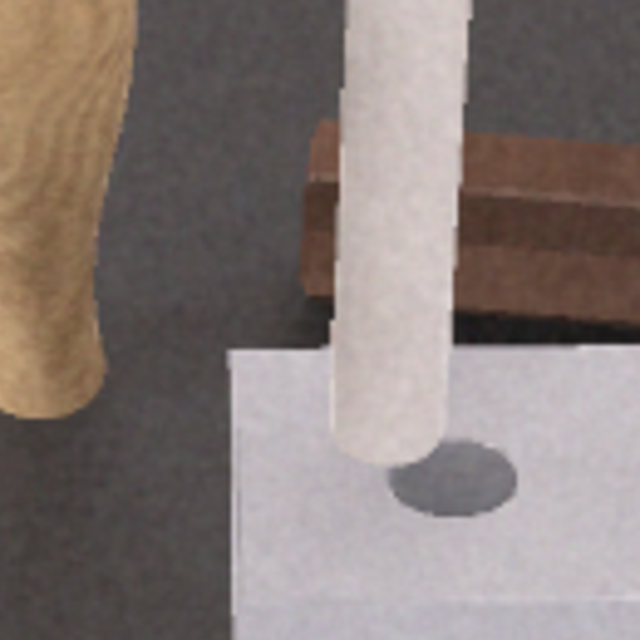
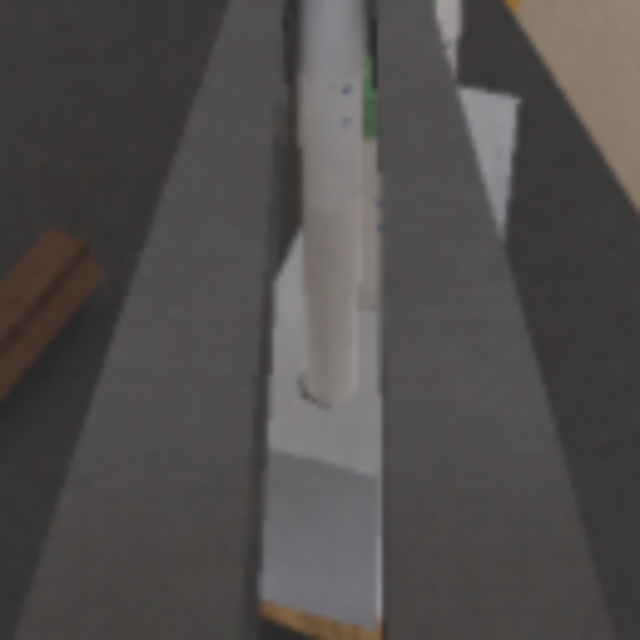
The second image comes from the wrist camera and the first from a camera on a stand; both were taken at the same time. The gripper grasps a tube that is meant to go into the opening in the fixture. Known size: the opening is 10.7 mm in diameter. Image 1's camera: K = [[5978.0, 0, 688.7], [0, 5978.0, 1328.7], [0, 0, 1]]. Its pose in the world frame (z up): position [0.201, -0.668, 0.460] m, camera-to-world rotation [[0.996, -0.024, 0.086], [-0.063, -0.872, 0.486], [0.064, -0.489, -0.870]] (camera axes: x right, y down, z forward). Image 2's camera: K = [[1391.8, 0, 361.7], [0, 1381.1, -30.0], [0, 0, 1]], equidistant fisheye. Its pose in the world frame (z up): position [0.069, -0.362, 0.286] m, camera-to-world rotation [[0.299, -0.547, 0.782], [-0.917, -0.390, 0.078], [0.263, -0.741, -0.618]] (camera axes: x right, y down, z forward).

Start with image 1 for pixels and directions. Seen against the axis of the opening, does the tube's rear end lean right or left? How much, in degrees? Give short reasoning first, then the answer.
Leading end at (386, 434)
30 mm back along its center line: (402, 120)
If it were straight, that would be at (389, 120)
The difference has a component of 12.6 px right
At about 12.92 px/mm, that's 12.6 / 12.92 = 1.0 mm
Its rear end leans asin(1.0 / 30) = 2° that way, so its leading end points left
Answer: Right, 2°
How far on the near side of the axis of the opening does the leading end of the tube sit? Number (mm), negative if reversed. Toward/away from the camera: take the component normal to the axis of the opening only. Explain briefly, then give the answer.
Image 1: leading end at (386, 434), opening at (452, 475)
Image 2: leading end at (330, 387), opening at (325, 382)
Let g be the gap along the axis, d the offset away from image 1's camera, and s the offset to the right in image 1
s ≈ -5.5 mm
In image 1 it looks 3.2 mm out along the axis: 0.8 g + 0.6 d = 3.2
In image 2 it looks 1.0 mm across the axis (right is positive): -0.92 d + 0.38 s = 1.0
Solving: g = 6.5 mm, d = -3.4 mm
Answer: 3.4
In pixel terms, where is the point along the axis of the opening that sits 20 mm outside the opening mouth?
(456, 273)
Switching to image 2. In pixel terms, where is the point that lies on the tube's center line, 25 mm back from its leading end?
(331, 297)
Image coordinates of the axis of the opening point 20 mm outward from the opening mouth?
(324, 316)
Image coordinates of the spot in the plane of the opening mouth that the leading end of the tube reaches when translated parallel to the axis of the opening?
(331, 408)
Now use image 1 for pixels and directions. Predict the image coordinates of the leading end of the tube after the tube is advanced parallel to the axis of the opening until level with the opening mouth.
(385, 498)
